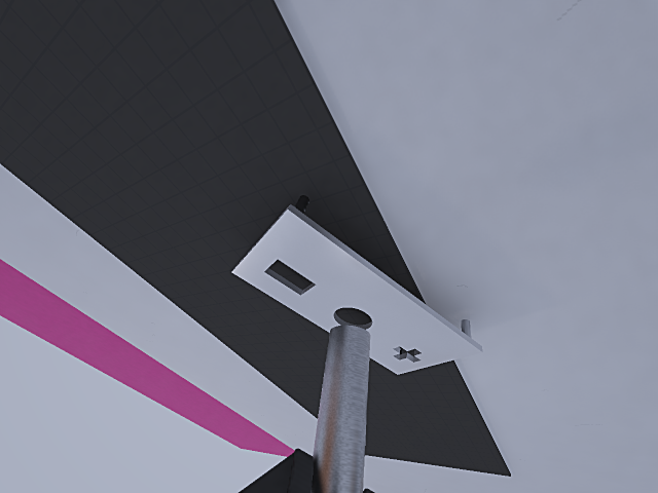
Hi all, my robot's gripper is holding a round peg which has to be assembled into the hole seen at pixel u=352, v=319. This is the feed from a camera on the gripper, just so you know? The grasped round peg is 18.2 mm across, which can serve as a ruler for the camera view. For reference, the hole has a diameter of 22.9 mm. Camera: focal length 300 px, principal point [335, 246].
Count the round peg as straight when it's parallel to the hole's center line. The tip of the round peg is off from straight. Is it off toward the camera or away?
toward

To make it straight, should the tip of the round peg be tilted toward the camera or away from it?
The tip should be tilted 6.3° away from the camera.

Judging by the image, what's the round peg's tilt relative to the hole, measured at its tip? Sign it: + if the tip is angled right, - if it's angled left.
-6.9°

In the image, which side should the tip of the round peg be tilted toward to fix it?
Right

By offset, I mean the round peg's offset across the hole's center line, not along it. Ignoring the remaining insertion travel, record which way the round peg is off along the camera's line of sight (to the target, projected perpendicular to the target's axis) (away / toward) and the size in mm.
Toward, 30 mm

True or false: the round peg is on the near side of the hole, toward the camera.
True
